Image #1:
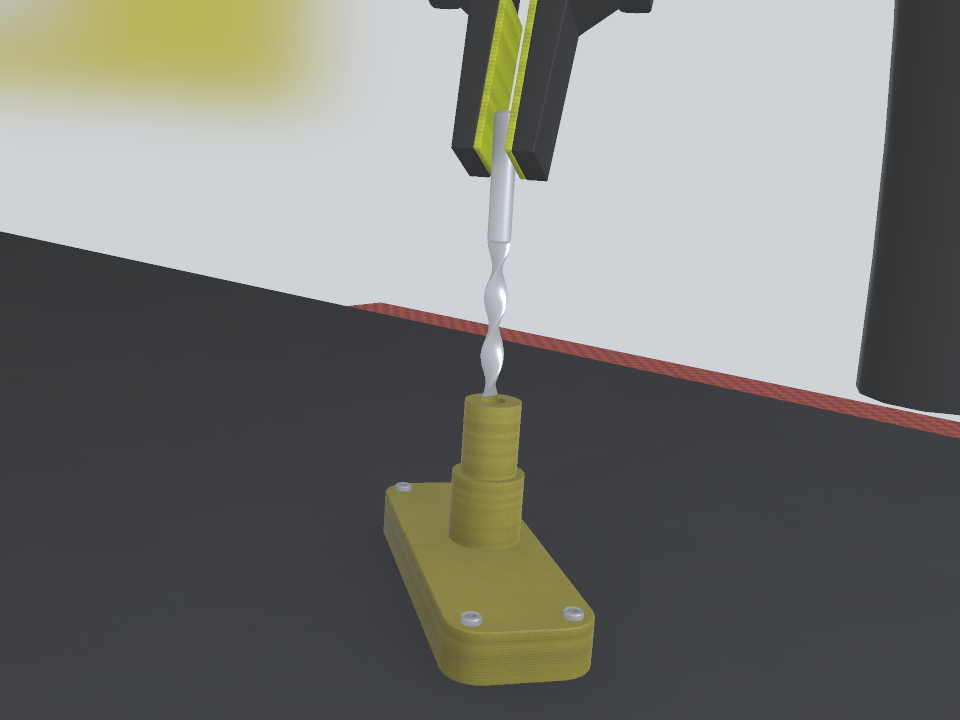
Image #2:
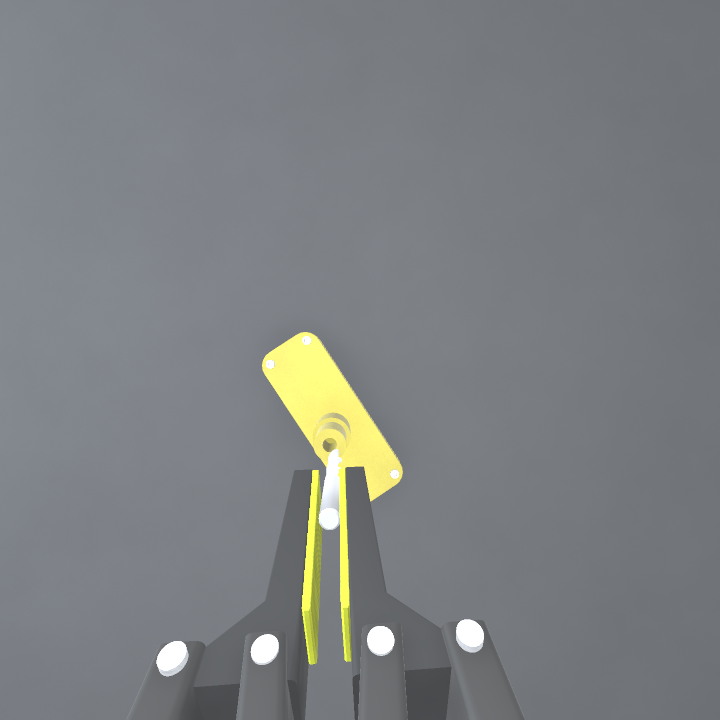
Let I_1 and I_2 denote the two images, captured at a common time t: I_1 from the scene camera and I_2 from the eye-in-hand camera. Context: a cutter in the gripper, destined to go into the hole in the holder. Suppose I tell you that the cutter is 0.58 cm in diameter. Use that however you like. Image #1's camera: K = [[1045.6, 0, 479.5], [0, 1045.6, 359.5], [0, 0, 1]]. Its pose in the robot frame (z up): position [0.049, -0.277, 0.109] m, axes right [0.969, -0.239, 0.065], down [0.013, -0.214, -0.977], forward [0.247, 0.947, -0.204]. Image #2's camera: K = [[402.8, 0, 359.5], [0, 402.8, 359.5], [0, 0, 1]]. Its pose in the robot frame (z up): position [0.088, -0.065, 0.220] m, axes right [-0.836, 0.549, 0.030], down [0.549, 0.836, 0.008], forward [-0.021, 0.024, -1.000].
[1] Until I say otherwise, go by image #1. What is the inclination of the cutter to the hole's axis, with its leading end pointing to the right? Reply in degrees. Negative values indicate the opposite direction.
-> +1

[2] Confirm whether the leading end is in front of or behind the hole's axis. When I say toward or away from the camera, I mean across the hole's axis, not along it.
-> behind

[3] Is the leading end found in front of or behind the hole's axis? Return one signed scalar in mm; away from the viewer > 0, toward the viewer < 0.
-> +4.9

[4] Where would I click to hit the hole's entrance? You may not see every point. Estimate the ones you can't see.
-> (493, 400)

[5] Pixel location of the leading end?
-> (489, 394)

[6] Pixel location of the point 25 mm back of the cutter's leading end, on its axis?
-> (495, 295)

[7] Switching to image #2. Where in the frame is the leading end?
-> (335, 455)

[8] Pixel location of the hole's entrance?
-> (329, 445)

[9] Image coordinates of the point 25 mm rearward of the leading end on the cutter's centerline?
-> (334, 471)

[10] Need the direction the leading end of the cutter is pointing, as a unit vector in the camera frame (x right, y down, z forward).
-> [-0.04, -0.01, 1.00]

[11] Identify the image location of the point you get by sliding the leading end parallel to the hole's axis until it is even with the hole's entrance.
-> (335, 455)

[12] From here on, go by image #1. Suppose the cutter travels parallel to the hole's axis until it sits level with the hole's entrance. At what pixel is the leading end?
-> (489, 395)
